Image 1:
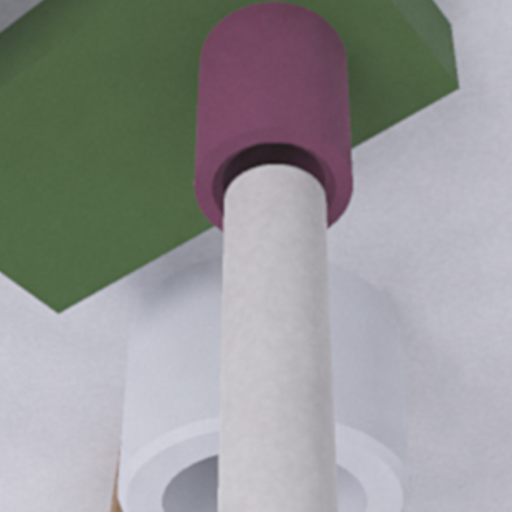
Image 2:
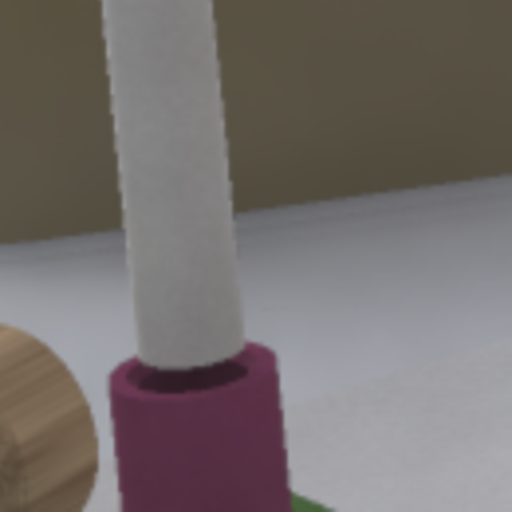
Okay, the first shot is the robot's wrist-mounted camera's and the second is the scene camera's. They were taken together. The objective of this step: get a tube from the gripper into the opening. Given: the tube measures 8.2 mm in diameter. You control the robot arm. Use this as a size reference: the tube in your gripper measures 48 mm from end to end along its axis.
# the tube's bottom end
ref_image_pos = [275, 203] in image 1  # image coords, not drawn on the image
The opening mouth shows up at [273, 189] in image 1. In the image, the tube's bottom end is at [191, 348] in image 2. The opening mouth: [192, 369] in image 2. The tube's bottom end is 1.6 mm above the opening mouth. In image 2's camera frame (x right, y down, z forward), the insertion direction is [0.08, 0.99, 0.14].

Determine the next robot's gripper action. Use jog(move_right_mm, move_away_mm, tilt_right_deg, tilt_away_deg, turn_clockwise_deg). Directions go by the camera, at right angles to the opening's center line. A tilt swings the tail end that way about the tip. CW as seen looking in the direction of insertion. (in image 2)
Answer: jog(-0.1, -0.1, 0, 0, 0)
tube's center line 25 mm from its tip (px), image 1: [277, 462]
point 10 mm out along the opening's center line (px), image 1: [274, 282]
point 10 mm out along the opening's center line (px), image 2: [179, 243]
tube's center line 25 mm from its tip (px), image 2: [160, 33]
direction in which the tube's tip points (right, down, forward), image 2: [0.07, 0.99, 0.15]
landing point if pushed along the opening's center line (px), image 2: [193, 368]
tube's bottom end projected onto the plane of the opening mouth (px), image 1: [275, 188]
